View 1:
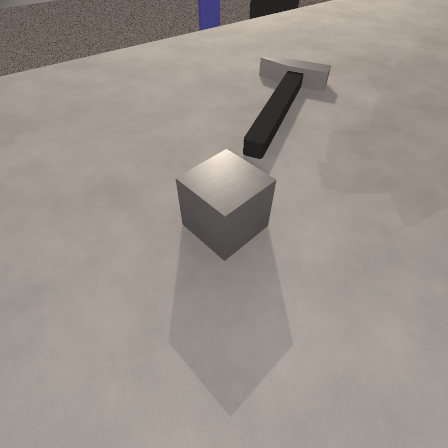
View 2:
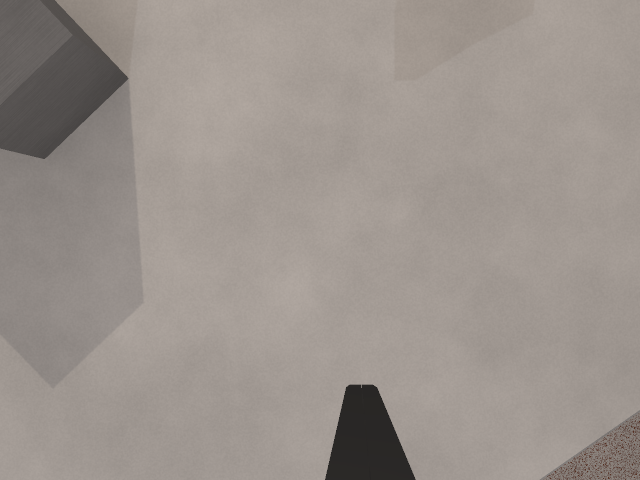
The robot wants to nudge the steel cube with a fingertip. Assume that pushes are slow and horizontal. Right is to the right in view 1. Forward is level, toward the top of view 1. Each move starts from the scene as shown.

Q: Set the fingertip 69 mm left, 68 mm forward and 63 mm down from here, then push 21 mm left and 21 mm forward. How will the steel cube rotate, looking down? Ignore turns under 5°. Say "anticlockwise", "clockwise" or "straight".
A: anticlockwise

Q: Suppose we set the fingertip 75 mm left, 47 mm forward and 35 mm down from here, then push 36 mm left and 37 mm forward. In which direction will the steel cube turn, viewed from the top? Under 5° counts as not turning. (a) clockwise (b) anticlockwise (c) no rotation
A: a

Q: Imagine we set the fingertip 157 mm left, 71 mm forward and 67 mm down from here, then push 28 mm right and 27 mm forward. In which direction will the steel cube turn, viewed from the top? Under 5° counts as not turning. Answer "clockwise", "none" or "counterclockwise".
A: clockwise

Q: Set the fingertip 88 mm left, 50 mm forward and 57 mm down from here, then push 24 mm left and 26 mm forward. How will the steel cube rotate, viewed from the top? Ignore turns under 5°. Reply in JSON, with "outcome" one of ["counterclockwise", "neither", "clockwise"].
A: {"outcome": "clockwise"}
